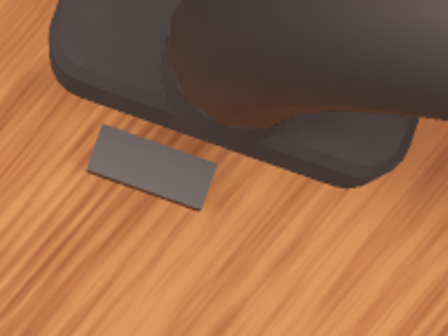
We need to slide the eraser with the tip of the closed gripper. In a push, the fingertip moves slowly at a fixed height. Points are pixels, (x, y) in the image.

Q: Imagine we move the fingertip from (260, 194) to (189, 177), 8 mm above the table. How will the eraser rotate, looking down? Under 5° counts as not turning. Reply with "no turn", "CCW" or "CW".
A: no turn
